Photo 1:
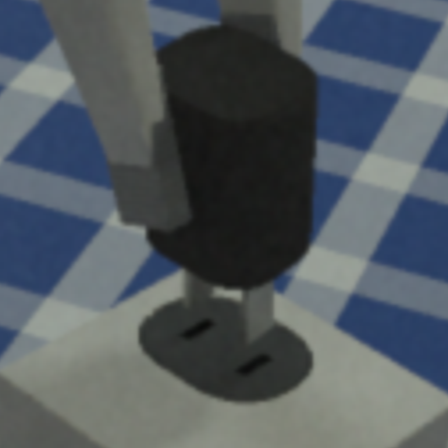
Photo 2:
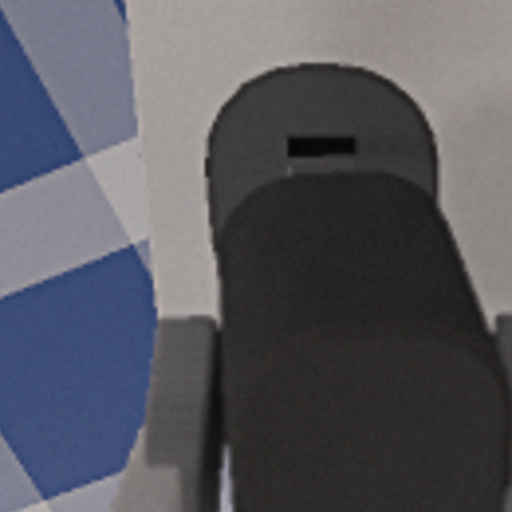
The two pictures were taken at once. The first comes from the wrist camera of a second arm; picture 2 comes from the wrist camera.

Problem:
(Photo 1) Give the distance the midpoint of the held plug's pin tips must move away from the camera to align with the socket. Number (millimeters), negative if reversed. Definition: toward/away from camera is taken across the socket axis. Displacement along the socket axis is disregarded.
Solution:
0

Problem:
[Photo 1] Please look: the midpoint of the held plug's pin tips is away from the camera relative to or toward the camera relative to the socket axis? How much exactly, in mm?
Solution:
0 mm

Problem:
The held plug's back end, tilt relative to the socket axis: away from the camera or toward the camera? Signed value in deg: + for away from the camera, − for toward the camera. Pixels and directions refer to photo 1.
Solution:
-6

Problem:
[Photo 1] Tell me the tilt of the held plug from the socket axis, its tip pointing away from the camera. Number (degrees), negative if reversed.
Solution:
6

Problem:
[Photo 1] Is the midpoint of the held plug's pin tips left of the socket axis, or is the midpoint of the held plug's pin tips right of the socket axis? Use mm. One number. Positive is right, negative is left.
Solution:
0

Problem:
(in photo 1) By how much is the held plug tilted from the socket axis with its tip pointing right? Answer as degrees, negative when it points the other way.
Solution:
4

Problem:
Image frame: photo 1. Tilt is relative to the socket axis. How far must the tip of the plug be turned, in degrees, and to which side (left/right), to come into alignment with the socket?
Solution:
4 degrees, left
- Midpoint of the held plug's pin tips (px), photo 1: (228, 317)
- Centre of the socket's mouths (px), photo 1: (225, 346)
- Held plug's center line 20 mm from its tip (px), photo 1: (228, 220)
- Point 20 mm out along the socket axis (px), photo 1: (236, 245)
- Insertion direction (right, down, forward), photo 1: [-0.10, 0.75, 0.66]
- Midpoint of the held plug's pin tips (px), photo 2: (322, 226)
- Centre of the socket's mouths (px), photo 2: (323, 203)
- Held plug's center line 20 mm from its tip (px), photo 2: (340, 314)
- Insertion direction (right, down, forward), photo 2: [-0.02, -0.49, 0.87]
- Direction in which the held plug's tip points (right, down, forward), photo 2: [-0.15, -0.49, 0.86]
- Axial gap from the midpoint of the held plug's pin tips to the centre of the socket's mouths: 6 mm
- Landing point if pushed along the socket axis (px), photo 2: (324, 204)
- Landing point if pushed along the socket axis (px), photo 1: (225, 346)

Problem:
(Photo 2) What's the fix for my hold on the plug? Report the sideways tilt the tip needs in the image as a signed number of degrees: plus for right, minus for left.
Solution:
7°

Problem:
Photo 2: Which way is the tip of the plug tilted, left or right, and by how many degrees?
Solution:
Left, 7 degrees
